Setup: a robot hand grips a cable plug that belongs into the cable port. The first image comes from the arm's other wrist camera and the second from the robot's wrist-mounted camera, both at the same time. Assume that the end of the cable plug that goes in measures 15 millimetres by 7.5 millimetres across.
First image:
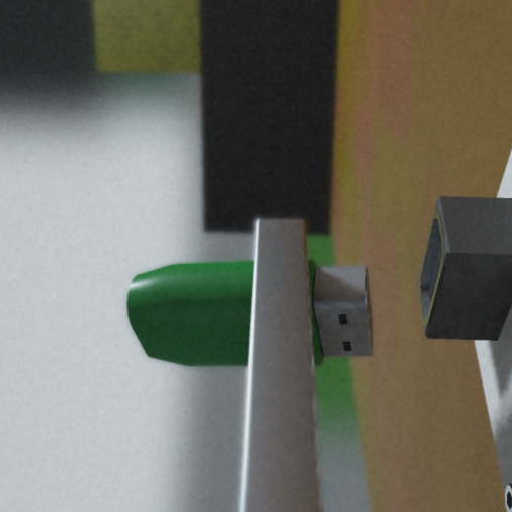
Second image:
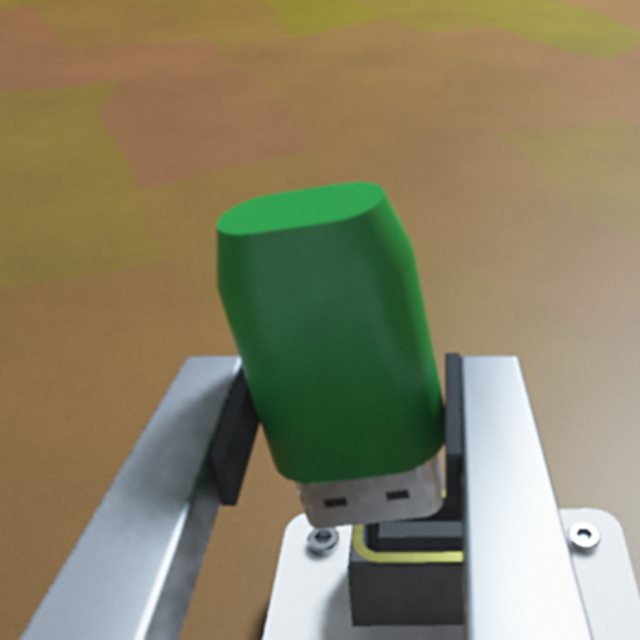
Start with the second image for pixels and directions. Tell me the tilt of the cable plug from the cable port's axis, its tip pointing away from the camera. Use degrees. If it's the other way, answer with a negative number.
-4

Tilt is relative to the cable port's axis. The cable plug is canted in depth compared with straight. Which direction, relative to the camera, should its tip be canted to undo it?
Away from the camera

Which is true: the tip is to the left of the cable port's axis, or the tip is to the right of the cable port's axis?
left

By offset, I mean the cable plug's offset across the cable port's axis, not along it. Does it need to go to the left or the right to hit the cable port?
right

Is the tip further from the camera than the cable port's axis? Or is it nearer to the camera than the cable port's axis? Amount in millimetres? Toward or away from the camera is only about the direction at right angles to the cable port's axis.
3 mm nearer

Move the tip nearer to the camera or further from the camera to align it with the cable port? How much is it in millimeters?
3 mm further

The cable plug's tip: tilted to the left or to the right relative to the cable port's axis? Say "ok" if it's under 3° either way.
right
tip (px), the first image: [370, 312]
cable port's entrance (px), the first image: [430, 269]
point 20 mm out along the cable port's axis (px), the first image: [292, 265]
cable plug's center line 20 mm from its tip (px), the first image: [240, 315]
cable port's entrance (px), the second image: [429, 524]
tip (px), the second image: [376, 499]
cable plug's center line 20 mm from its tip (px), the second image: [337, 347]
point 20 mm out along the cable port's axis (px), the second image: [427, 393]
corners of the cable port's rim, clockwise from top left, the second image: [366, 498], [492, 497], [497, 552], [360, 553]
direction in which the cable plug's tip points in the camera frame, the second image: [0.16, 0.90, 0.42]
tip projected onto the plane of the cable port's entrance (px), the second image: [379, 550]
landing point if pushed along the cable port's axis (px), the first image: [426, 314]

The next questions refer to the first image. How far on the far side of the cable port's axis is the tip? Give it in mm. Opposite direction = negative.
+2

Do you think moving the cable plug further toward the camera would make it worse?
No
